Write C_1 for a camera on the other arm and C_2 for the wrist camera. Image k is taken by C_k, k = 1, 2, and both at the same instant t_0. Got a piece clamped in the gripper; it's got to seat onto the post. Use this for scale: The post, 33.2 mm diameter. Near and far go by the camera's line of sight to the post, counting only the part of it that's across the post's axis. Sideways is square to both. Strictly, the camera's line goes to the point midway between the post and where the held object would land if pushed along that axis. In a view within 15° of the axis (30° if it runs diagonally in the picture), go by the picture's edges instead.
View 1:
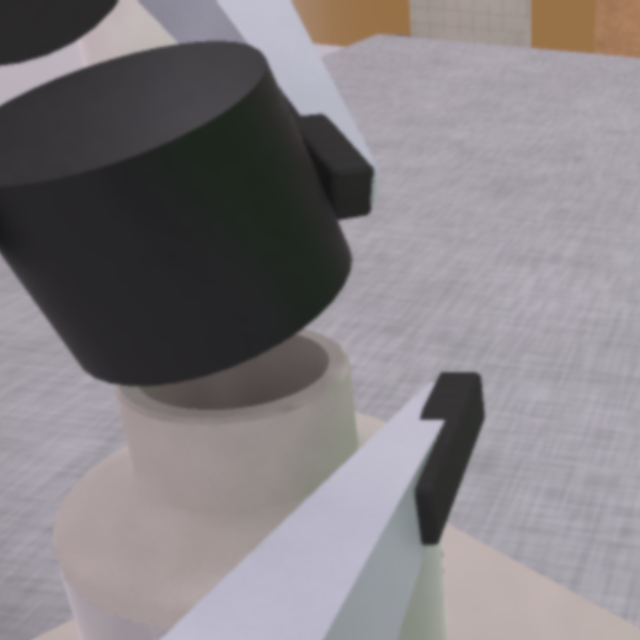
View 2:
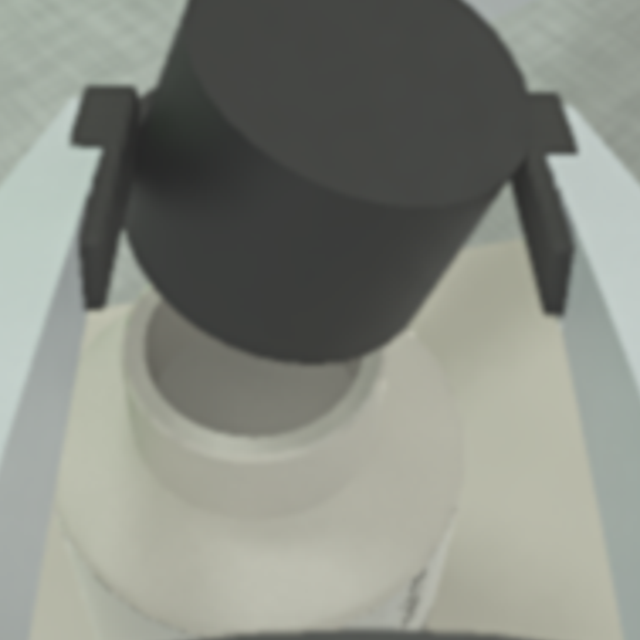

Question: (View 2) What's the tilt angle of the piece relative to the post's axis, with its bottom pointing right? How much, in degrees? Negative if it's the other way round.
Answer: -18

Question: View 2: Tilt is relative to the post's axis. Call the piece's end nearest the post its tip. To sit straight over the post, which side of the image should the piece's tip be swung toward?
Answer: Right

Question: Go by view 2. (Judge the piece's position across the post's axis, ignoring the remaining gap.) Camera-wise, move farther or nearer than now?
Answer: Nearer

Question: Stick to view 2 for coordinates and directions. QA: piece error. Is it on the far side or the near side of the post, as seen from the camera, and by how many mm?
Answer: Far side, 6.6 mm

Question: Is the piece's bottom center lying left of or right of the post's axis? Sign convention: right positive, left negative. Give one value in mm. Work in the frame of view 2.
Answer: 3.1

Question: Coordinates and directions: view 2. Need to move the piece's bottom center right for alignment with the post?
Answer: no

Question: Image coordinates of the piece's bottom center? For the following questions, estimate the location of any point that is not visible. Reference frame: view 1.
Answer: (217, 298)

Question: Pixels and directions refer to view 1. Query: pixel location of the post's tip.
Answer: (235, 366)

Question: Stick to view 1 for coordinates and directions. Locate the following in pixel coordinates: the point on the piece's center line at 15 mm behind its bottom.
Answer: (164, 204)

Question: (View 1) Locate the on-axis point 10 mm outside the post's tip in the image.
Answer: (225, 306)

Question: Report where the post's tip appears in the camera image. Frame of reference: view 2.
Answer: (253, 342)

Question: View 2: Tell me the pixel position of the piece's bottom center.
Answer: (278, 227)

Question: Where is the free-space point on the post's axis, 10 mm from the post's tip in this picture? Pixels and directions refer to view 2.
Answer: (252, 294)

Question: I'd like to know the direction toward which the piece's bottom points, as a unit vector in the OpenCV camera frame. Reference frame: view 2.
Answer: [-0.31, 0.65, 0.69]

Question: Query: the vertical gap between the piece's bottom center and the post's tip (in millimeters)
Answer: 14.3

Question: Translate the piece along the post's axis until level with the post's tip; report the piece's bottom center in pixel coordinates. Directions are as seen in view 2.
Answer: (278, 299)

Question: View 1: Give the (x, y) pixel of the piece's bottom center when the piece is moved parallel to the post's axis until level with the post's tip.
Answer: (233, 388)

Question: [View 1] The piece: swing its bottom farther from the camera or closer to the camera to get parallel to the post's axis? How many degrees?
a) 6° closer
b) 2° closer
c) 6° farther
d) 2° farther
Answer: a

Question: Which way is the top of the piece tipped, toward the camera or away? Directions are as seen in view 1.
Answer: toward
